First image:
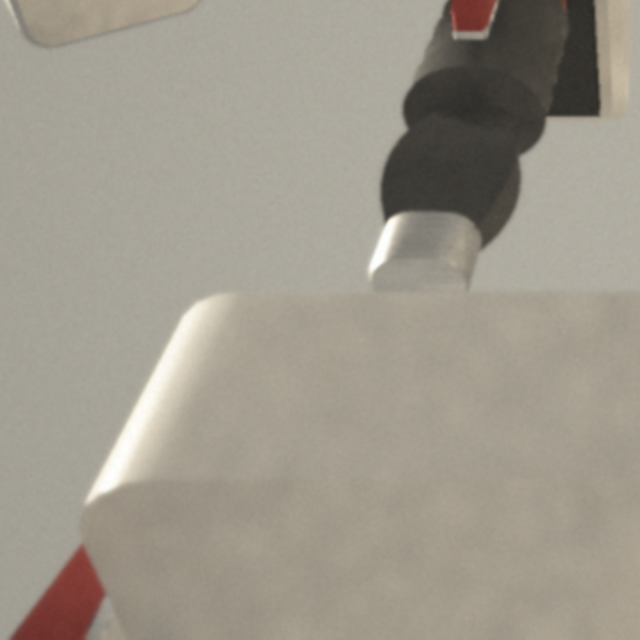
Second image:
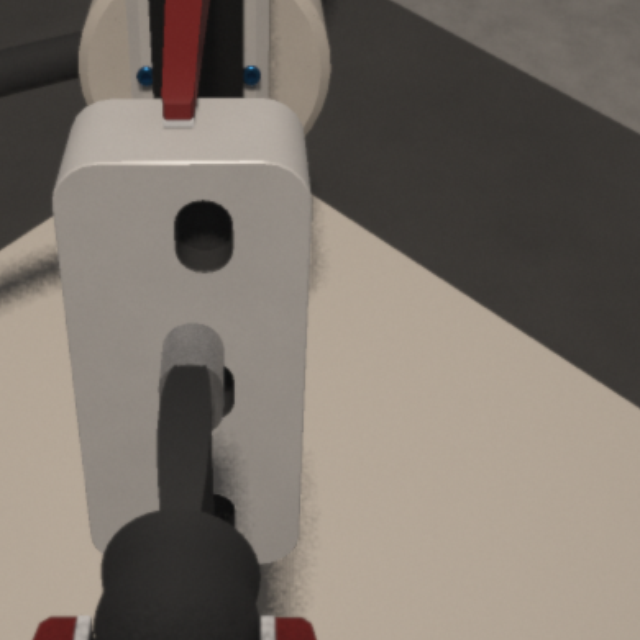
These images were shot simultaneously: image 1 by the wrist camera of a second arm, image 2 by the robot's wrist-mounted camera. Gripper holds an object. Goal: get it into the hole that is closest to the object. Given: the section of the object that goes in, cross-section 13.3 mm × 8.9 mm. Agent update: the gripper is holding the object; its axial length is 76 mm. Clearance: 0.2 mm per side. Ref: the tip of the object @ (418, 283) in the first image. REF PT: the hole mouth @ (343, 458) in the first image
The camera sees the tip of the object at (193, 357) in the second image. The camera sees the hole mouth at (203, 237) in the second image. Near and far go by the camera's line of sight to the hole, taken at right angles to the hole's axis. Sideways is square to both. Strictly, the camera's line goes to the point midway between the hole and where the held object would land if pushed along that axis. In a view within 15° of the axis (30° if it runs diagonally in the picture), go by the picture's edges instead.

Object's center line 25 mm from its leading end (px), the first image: (455, 173)
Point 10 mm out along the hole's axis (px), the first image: (364, 393)
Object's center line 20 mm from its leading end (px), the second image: (188, 452)
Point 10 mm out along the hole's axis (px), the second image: (202, 270)
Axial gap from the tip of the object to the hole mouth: 29.1 mm
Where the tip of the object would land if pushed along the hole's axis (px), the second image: (199, 251)
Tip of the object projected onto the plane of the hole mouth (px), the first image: (367, 453)
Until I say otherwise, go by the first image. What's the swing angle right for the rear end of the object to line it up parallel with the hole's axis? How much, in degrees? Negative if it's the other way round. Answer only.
-1
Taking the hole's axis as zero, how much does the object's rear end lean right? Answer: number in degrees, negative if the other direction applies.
1
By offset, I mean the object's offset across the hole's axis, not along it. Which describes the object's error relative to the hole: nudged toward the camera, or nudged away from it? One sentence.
It's nudged toward the camera.
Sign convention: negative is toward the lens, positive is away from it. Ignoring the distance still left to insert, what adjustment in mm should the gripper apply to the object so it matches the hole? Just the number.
1.7
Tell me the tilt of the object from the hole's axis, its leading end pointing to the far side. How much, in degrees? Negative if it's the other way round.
1
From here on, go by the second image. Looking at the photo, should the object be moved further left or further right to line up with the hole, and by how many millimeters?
Further right, 0.6 mm
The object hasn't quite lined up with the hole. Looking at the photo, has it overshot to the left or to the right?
It has overshot to the left.
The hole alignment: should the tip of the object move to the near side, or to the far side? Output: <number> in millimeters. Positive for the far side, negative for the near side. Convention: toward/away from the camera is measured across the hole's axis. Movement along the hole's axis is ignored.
-2.8
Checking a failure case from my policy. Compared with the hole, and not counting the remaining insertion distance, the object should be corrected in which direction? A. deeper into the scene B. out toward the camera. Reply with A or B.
B
